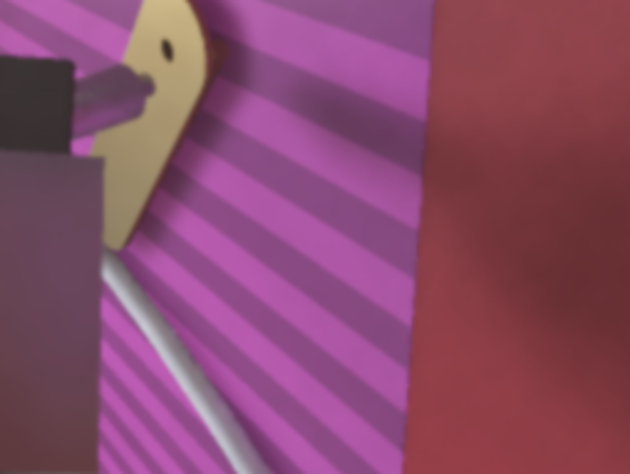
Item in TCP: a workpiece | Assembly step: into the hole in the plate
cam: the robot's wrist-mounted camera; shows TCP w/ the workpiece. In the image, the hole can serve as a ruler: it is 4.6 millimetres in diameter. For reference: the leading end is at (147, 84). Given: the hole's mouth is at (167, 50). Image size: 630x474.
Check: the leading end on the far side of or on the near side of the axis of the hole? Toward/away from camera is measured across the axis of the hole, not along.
near side
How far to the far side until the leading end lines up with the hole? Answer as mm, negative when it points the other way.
7.7
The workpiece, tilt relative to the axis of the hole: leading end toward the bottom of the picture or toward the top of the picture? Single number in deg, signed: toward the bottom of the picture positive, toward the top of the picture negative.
-2.4
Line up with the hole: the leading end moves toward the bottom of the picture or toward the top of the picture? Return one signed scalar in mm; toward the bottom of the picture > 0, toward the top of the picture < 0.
-4.8
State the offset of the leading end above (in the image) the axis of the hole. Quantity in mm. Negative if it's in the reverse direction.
-4.8
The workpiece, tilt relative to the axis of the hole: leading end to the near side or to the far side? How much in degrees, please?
far side, 10.6°
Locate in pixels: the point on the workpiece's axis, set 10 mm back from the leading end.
(101, 100)
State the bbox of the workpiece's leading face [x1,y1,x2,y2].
[139, 71, 156, 96]
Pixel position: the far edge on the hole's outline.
(161, 52)
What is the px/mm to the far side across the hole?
2.6
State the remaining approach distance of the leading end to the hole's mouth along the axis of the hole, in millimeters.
9.5 mm
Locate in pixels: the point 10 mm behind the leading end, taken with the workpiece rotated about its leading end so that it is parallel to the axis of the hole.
(95, 99)
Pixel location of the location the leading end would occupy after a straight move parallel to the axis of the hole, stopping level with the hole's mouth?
(194, 70)
